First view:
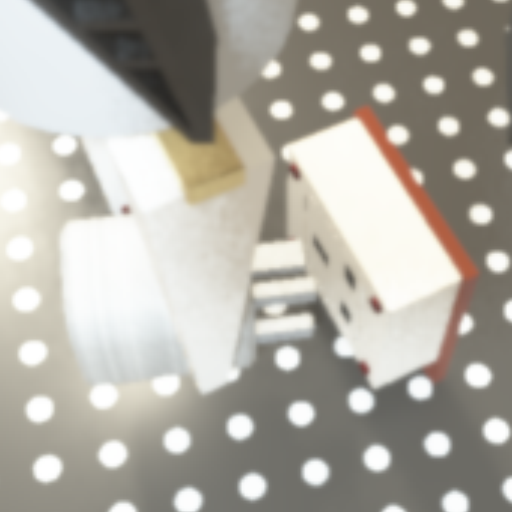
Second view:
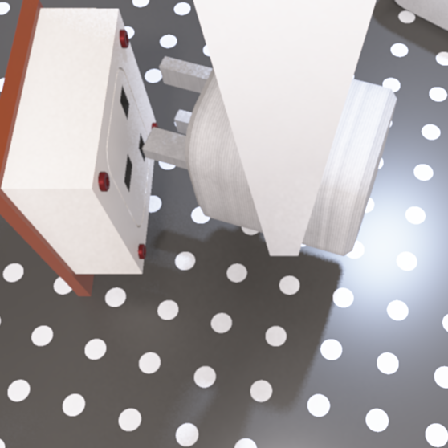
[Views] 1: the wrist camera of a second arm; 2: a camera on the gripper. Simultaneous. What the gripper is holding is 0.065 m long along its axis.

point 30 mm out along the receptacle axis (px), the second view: (229, 152)
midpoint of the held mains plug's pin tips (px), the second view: (158, 121)
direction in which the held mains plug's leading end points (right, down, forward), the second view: [-0.95, -0.29, 0.12]
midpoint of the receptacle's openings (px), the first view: (332, 270)
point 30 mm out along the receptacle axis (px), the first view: (239, 310)
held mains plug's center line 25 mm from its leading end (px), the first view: (220, 289)
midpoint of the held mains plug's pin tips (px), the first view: (308, 278)

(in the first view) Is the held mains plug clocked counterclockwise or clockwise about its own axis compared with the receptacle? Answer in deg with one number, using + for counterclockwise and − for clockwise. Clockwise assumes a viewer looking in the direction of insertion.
0

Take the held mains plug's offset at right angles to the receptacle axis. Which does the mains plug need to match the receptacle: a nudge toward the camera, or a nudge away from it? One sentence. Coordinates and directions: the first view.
It needs a nudge away from the camera.

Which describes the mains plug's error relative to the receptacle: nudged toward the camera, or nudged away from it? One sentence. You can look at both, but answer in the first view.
It's nudged toward the camera.

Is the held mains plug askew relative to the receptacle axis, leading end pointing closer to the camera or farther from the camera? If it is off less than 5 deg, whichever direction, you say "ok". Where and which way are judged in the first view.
closer

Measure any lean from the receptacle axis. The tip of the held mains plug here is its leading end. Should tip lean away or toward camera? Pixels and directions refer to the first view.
away
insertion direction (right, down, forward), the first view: [0.88, -0.39, 0.29]
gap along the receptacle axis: 10.0 mm
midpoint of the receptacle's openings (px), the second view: (131, 152)
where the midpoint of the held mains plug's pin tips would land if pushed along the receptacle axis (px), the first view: (340, 264)
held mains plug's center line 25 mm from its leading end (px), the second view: (238, 143)

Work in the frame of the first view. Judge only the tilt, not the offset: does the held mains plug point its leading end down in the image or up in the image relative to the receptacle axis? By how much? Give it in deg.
16 deg down

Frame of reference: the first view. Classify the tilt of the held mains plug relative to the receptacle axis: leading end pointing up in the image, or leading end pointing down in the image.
down
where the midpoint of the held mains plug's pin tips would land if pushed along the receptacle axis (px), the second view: (124, 121)

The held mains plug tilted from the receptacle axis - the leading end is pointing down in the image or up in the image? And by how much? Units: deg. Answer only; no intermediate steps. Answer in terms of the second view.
14 deg up

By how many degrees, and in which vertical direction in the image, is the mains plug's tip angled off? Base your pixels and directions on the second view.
14° up
